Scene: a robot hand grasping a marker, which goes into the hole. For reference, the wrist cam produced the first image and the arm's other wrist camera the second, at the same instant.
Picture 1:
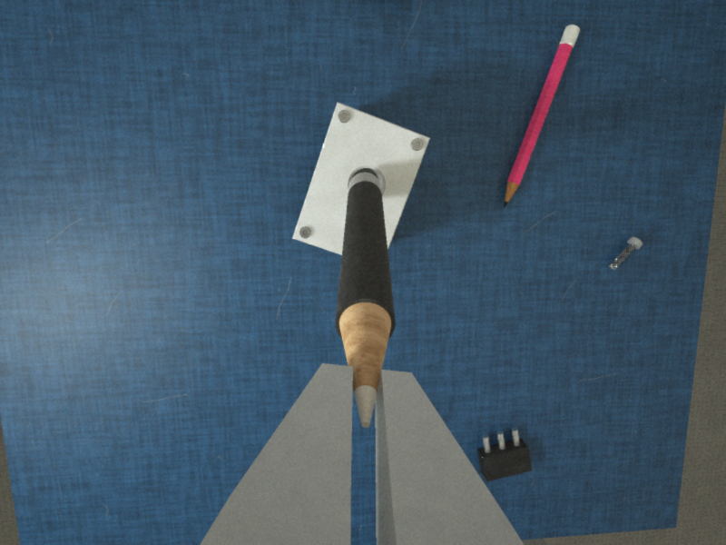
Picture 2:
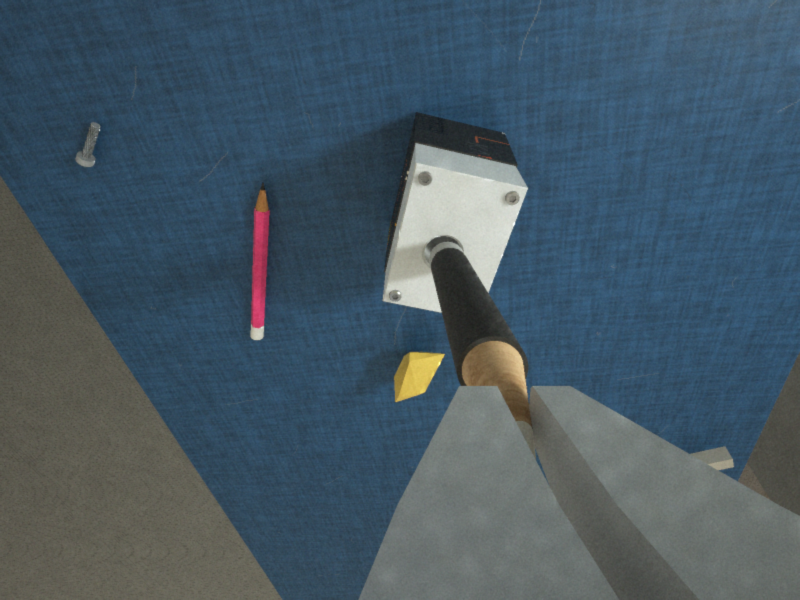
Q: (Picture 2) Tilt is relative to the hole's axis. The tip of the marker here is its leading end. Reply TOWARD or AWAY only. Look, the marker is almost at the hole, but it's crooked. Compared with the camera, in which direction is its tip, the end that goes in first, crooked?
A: AWAY

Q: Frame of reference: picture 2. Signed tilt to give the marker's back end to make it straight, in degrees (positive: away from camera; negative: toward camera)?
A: +15°

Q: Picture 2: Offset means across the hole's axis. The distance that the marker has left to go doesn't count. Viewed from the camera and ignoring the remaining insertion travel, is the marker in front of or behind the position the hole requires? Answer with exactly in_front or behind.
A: in_front

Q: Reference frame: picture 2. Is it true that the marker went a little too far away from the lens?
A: No

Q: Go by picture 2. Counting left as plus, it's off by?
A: -1.5 mm

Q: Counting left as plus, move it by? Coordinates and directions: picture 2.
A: 1.5 mm

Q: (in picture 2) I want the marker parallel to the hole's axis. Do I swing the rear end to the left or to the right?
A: Left

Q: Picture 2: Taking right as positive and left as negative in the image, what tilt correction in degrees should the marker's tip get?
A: 4°
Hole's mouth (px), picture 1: (366, 185)
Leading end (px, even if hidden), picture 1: (364, 187)
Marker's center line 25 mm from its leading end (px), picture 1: (364, 205)
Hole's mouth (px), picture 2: (442, 253)
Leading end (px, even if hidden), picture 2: (446, 258)
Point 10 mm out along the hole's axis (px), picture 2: (444, 264)
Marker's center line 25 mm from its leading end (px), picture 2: (452, 272)
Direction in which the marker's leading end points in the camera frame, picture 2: [0.00, -0.28, 0.96]
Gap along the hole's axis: 7.0 mm
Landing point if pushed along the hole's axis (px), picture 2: (445, 251)
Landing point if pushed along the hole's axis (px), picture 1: (364, 186)

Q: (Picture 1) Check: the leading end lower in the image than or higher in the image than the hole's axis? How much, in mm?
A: Lower, 0.9 mm
